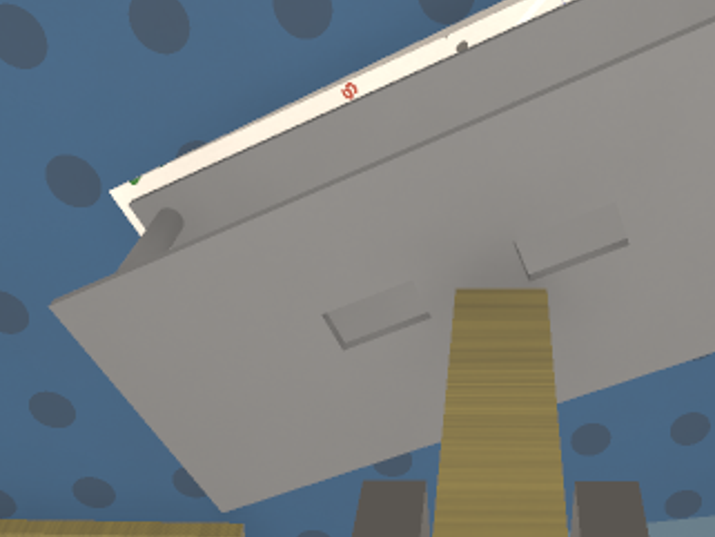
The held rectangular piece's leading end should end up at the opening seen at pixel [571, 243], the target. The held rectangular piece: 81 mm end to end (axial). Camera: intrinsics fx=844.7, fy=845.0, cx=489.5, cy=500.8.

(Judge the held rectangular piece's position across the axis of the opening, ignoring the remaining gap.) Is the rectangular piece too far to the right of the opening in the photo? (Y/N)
N

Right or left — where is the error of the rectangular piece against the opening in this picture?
Left

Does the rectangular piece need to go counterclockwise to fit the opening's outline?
Yes

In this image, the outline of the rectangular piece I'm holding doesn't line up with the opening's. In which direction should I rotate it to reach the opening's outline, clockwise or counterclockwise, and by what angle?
Counterclockwise, 22°.

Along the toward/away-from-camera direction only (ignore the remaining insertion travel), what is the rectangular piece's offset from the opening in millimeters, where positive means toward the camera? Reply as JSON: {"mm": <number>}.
{"mm": -8.5}

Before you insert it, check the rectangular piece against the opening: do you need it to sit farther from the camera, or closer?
Closer
